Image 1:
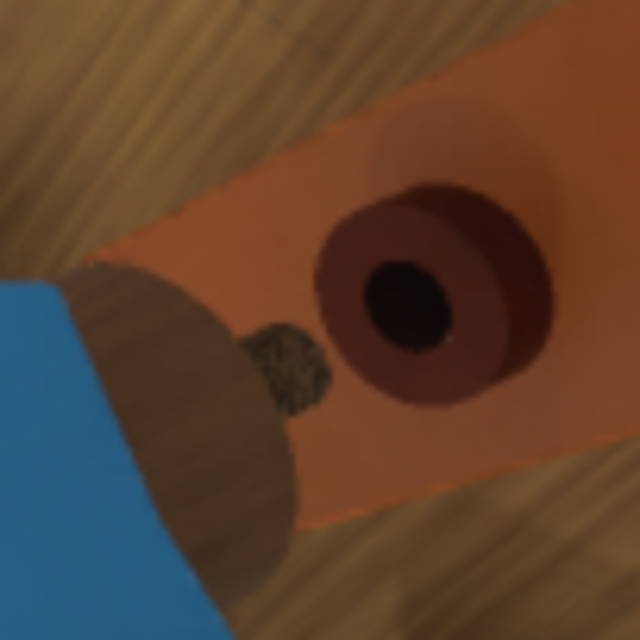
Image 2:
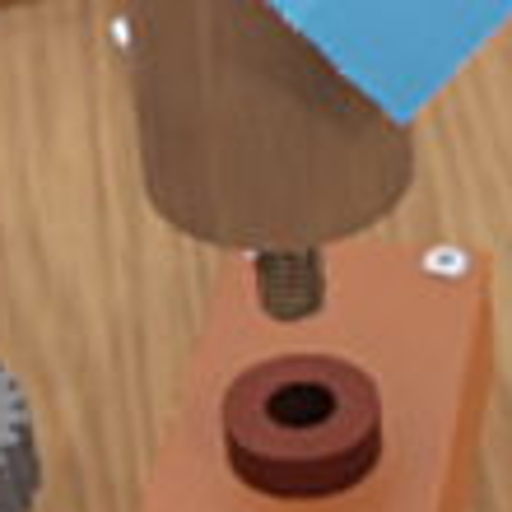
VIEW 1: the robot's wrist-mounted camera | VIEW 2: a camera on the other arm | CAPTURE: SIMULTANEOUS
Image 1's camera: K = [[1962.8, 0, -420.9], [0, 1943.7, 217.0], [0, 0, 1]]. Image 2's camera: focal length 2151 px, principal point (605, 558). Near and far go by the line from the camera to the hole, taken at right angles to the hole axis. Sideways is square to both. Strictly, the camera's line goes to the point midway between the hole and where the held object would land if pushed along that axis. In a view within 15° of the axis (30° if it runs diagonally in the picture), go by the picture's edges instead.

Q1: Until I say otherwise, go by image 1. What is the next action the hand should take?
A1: It's lined up and straight, so slide it straight in.

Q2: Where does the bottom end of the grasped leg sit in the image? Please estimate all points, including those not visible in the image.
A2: (294, 363)

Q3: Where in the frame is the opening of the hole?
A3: (406, 306)

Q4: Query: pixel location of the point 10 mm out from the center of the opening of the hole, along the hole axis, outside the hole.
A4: (335, 340)

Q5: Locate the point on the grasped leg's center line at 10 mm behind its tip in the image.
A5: (216, 401)

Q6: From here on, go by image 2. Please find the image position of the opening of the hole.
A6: (300, 404)

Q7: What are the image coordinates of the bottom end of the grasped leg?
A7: (292, 302)

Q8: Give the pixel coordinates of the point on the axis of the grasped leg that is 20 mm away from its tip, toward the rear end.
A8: (278, 160)

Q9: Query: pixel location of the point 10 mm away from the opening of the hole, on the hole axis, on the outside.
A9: (294, 341)

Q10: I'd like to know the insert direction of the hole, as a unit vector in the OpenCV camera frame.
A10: [-0.03, 0.69, 0.72]

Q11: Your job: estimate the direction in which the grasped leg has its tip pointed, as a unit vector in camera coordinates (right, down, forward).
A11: [-0.03, 0.69, 0.72]

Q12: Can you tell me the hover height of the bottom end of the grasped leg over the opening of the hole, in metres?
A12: 0.0159

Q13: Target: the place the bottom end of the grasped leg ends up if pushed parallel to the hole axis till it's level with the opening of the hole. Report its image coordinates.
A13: (303, 404)

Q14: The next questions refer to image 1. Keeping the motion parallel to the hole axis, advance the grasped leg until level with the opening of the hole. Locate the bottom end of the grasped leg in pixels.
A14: (409, 308)

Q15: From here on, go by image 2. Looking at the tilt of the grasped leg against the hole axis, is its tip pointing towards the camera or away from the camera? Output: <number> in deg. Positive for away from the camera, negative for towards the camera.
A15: 0

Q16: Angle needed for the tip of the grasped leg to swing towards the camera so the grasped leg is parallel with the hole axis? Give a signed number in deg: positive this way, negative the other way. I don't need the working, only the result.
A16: 0
